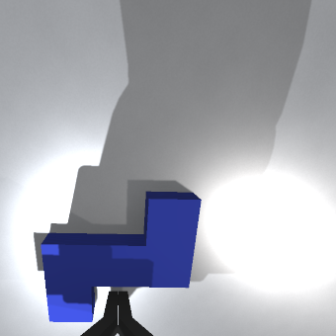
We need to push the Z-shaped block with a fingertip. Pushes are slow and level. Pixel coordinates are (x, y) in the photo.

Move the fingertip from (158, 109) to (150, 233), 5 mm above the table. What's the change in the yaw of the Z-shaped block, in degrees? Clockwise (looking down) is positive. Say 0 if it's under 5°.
14
